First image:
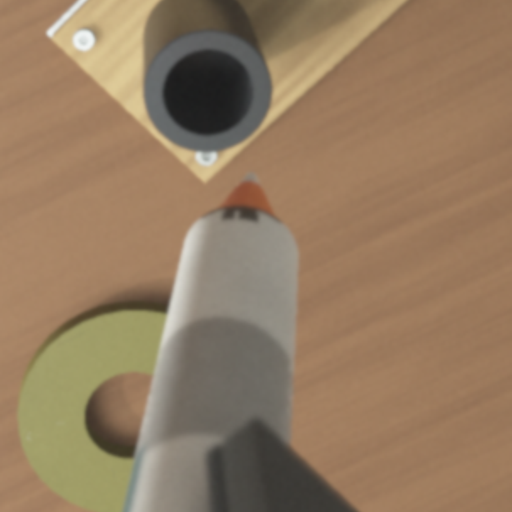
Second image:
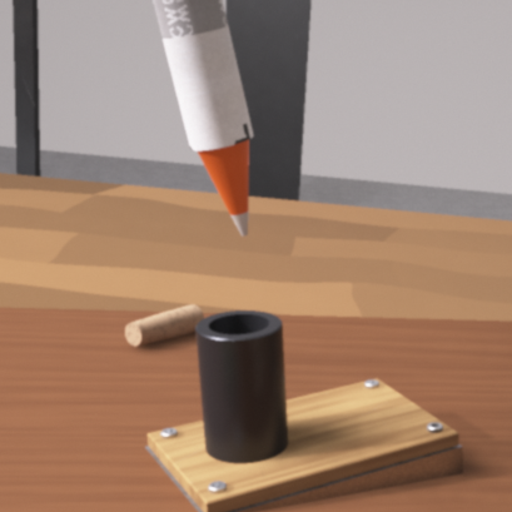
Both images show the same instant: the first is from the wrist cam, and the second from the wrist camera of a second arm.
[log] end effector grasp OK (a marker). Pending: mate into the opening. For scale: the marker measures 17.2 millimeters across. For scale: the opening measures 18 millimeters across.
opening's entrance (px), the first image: (207, 93)
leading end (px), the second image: (244, 235)

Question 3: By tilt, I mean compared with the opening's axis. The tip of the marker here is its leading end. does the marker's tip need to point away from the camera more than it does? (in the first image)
yes
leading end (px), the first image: (251, 176)

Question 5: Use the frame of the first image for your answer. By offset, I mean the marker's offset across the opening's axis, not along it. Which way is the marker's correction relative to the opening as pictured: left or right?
Left

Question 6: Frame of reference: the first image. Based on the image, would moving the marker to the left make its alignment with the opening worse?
No
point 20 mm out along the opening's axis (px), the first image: (214, 127)

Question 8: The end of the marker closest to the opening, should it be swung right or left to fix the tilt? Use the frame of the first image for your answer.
It should be swung left.
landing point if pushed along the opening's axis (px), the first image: (237, 119)
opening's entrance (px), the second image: (239, 324)
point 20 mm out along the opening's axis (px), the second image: (234, 259)
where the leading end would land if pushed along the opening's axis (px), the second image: (250, 332)

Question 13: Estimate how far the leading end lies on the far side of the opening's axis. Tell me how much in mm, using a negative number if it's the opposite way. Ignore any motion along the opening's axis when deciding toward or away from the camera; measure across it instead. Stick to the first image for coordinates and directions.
6.8

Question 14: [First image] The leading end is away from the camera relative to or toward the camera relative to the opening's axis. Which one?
away
